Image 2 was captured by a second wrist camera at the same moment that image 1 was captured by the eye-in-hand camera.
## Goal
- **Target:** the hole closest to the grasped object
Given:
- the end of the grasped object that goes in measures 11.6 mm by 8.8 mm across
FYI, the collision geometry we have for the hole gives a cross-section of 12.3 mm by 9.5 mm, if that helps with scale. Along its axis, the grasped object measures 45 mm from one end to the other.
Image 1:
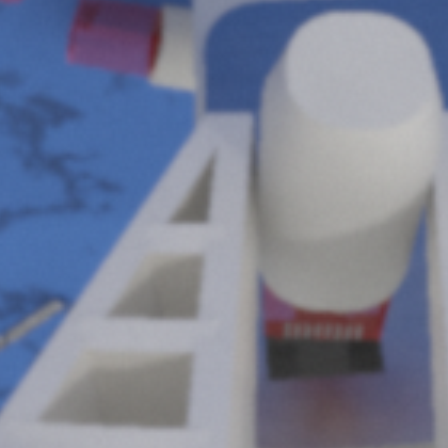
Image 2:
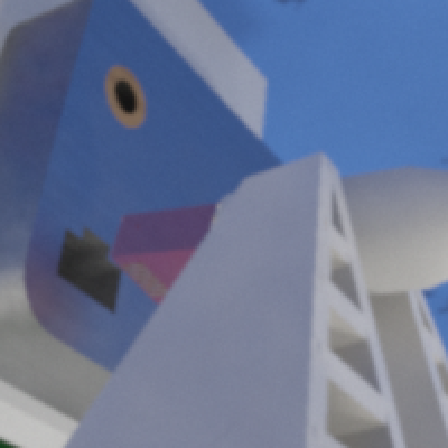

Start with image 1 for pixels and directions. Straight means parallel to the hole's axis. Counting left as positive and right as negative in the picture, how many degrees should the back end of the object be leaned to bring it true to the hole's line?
4.6°

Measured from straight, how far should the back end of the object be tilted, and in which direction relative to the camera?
4.8°, away from the camera

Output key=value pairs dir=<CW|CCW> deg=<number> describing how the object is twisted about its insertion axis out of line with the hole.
dir=CW deg=4.6
